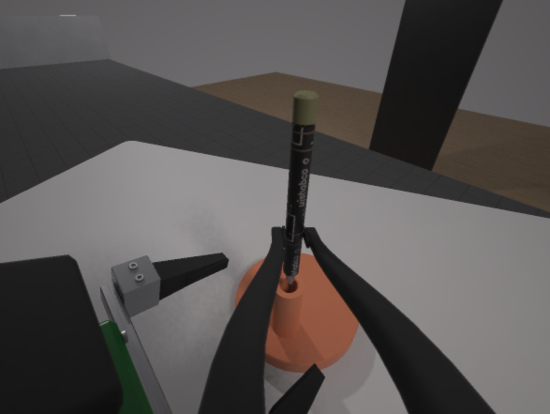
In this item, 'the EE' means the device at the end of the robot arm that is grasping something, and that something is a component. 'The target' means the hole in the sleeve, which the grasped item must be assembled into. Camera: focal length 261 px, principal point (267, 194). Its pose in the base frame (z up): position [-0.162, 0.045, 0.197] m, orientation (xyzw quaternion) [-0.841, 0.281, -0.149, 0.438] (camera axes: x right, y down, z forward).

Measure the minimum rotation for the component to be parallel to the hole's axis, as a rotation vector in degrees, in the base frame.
[0, 0, 0]
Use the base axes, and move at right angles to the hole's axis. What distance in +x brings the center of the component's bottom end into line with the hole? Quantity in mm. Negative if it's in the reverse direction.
2.7
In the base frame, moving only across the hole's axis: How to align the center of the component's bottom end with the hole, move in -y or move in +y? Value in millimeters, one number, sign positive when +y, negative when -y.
3.3
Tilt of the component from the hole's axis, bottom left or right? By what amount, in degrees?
0 degrees
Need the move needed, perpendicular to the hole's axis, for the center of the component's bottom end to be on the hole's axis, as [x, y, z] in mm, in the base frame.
[2.7, 3.3, 0.0]
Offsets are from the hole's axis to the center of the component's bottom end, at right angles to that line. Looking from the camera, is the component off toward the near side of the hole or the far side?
Near side
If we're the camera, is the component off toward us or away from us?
toward us
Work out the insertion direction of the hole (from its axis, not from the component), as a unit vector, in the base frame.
[0.00, 0.00, -1.00]
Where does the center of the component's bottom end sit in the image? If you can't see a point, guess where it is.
(289, 286)
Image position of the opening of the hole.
(288, 284)
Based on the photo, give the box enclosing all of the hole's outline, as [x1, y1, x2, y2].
[279, 276, 297, 292]
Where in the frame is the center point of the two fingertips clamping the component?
(293, 229)
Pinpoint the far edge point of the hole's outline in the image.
(289, 276)
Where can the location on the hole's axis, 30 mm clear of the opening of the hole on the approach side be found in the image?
(291, 250)
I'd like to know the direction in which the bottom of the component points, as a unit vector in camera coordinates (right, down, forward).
[-0.01, 0.82, 0.57]
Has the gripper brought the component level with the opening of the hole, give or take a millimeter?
no
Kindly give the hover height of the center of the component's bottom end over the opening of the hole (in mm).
3.6 mm
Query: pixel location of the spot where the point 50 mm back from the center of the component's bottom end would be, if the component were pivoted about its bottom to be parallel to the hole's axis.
(294, 223)
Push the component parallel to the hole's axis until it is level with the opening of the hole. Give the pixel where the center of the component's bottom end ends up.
(289, 290)
